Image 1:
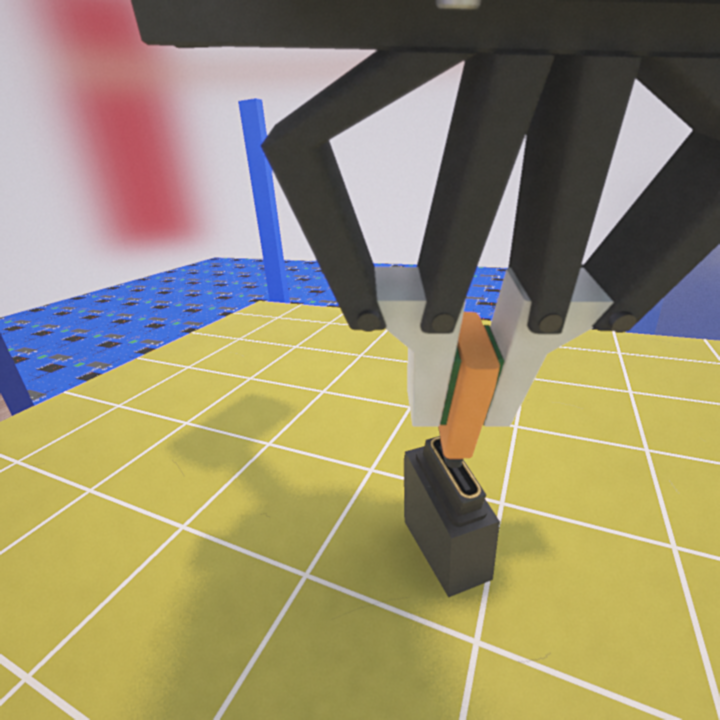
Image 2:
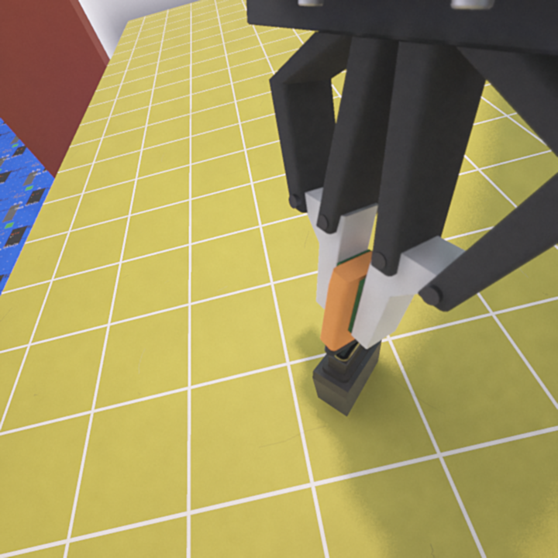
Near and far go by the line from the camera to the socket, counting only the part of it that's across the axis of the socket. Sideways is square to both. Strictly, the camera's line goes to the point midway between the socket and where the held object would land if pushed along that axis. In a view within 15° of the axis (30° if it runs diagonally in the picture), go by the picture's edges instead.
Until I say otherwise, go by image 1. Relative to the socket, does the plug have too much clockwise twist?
Yes.
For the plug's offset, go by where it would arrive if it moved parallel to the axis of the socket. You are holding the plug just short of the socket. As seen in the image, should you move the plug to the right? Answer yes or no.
Yes
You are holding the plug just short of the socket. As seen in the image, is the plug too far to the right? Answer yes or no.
No
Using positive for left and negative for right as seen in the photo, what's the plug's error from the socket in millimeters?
+3.8 mm
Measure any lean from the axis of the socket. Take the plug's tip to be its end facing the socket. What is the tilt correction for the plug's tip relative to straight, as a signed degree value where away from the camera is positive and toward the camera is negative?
-2°
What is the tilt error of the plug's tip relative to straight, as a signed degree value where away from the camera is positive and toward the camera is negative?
+2°
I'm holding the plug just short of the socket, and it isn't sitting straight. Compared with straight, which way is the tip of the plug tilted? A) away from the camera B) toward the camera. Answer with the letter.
A
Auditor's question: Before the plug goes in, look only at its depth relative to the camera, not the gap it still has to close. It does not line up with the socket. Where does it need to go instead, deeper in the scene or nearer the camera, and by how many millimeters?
Nearer the camera, 4.4 mm
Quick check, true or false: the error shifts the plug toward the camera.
False
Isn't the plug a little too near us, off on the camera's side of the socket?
No
